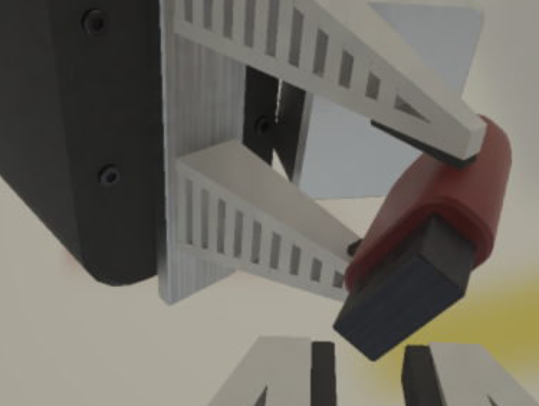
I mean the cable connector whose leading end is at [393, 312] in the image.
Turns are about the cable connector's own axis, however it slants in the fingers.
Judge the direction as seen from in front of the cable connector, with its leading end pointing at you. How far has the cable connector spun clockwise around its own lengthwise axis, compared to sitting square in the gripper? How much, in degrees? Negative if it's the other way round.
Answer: 28

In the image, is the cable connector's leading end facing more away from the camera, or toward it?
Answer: Toward

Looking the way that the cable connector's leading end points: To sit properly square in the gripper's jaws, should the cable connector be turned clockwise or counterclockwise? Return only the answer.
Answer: Clockwise

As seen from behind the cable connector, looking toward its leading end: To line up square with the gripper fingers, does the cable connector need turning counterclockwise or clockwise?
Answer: Clockwise

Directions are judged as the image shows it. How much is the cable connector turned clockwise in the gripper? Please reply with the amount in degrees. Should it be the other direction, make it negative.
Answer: 28
